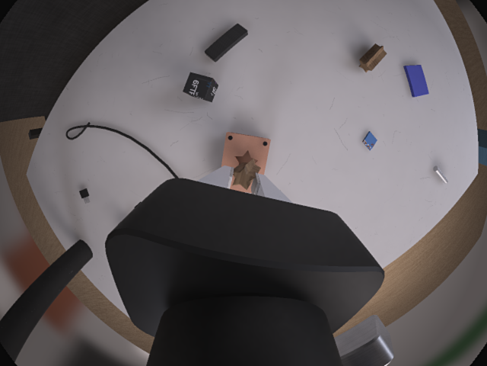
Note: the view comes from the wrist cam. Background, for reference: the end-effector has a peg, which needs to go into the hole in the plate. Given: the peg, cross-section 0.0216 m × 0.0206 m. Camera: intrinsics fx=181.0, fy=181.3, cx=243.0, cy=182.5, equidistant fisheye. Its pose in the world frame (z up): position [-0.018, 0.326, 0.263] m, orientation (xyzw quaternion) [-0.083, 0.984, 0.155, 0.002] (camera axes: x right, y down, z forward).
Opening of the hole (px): [245, 162]
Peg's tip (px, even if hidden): [251, 167]
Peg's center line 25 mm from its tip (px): [247, 172]
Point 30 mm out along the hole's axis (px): [245, 168]
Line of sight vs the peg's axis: 13 degrees
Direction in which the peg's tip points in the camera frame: [0.19, -0.25, 0.95]

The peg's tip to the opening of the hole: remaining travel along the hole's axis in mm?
Unclear when looking along the axis: probably 0 to 14 mm. A look from the side would help.
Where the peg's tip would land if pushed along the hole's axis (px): [251, 167]

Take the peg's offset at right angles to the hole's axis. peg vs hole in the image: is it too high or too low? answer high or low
low

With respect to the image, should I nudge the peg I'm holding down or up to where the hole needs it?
up

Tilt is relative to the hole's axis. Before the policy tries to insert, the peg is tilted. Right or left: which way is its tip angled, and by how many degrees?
Right, 9 degrees

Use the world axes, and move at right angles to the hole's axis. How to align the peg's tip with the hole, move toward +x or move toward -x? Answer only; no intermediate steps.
+x

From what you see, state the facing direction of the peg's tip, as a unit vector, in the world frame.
[-0.17, 0.03, -0.98]

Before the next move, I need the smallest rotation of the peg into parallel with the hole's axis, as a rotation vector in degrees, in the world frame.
[-2, -10, 0]

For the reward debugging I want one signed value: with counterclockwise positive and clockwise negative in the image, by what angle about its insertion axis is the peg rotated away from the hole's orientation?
-5°

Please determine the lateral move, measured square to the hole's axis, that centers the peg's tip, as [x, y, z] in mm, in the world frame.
[6.9, -4.7, 0.0]

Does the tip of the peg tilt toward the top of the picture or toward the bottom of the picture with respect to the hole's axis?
Down
